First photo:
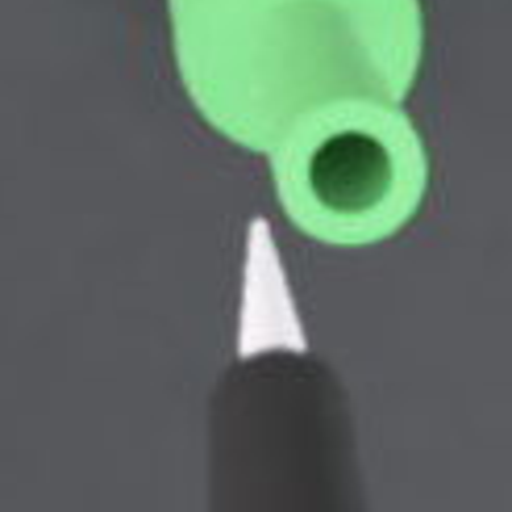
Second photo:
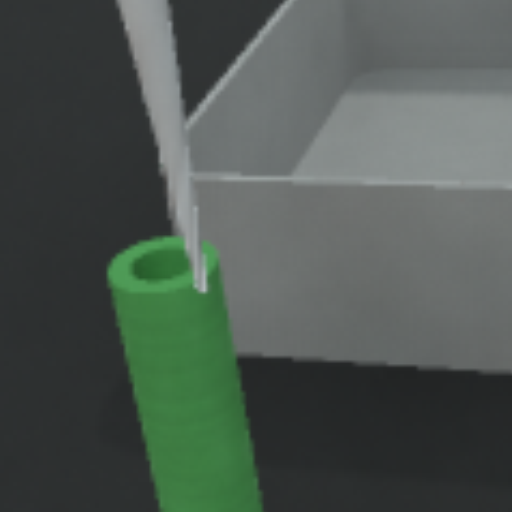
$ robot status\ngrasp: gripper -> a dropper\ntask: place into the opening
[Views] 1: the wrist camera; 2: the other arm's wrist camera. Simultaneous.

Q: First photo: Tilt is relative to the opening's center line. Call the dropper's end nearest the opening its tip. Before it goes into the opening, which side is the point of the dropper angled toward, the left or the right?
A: It's angled toward the right.

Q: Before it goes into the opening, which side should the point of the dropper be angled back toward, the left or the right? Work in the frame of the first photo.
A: It should be angled back toward the left.

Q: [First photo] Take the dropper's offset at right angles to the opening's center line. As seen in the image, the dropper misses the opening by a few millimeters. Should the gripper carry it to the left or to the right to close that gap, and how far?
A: To the right, 10 mm

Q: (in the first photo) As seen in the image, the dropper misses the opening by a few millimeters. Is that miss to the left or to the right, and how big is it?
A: To the left, 10 mm

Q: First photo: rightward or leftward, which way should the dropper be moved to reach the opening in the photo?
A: rightward

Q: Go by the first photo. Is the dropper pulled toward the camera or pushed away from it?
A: pushed

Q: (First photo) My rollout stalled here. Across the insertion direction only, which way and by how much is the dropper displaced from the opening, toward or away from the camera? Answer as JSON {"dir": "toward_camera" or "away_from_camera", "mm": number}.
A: {"dir": "away_from_camera", "mm": 2}

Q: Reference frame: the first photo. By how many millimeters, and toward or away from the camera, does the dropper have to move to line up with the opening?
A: 2 mm toward the camera.
